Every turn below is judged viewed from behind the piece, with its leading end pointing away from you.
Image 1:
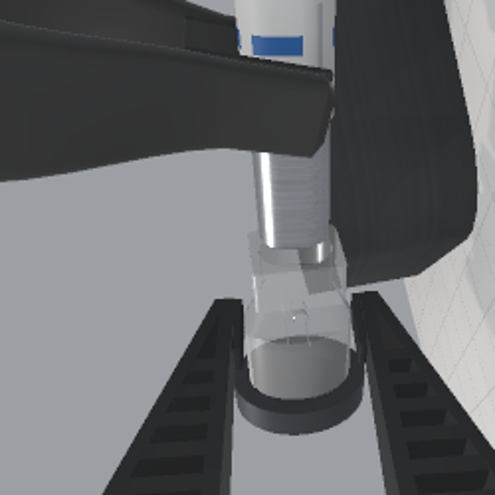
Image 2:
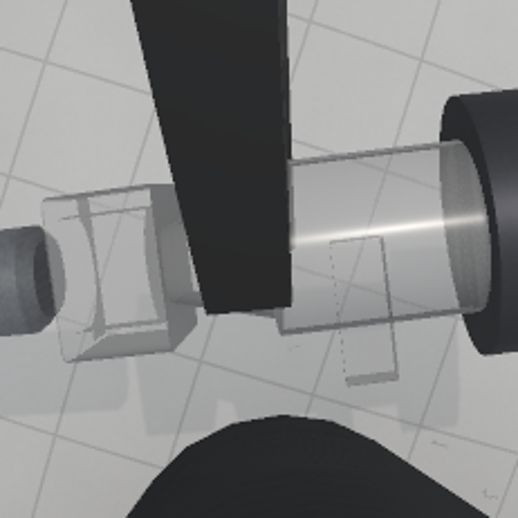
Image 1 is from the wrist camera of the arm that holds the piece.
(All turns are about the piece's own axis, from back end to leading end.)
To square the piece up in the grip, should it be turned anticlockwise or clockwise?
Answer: anticlockwise

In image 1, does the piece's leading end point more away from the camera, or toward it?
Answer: toward

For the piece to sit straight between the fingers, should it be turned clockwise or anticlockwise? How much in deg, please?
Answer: anticlockwise, 5°
